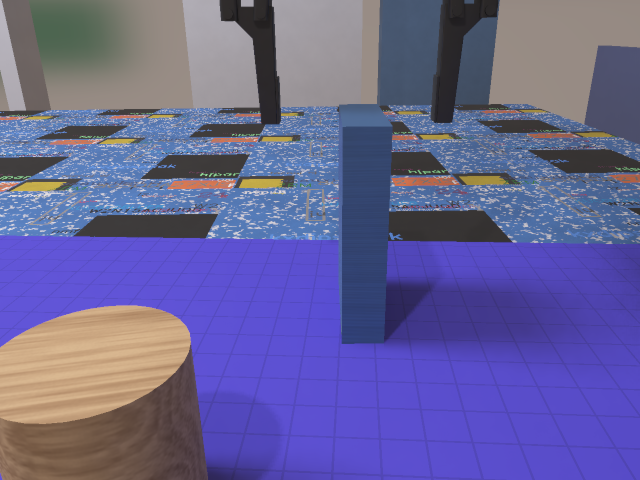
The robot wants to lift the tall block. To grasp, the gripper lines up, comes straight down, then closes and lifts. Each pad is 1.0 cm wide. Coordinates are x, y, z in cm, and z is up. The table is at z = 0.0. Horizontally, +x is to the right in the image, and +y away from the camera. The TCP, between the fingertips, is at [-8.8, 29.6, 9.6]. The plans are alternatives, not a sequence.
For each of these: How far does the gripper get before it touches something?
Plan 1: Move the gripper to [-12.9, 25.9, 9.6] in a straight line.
About 3.7 cm
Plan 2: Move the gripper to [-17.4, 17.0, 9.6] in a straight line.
About 4.9 cm
